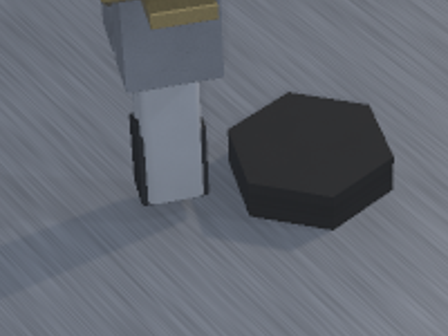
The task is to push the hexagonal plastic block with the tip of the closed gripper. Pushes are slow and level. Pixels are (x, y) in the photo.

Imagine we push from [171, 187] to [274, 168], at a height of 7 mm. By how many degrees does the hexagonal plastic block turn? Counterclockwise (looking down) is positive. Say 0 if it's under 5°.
0
